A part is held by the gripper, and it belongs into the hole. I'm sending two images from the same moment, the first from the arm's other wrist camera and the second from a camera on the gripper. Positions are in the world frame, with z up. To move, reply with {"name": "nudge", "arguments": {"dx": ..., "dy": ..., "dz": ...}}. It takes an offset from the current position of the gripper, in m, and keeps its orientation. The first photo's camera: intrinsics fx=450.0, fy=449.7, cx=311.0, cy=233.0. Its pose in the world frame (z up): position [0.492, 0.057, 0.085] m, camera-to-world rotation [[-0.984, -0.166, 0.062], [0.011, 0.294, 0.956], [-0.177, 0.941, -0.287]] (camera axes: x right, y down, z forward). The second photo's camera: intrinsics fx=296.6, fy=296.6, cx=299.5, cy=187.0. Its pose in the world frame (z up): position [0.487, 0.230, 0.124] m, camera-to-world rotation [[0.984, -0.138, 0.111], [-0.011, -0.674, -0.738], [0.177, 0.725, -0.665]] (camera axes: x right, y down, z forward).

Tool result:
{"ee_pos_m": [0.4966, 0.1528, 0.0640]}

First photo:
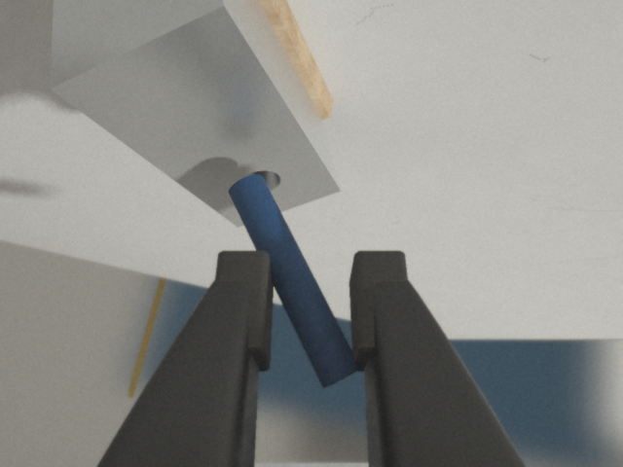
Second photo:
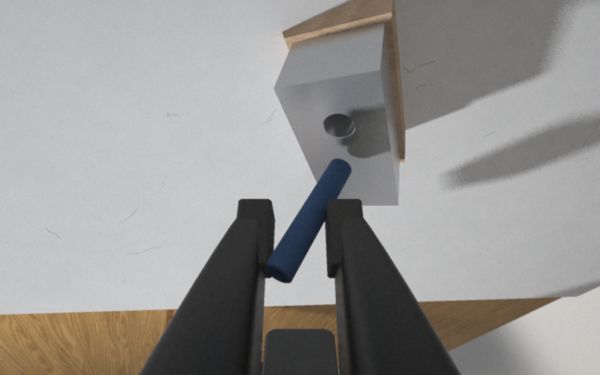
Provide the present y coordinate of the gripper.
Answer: 0.1528

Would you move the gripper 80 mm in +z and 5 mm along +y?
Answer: {"name": "nudge", "arguments": {"dx": 0.0000, "dy": 0.0050, "dz": 0.0800}}

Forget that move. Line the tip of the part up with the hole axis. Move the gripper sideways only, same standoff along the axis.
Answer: {"name": "nudge", "arguments": {"dx": -0.0030, "dy": 0.0130, "dz": 0.0005}}
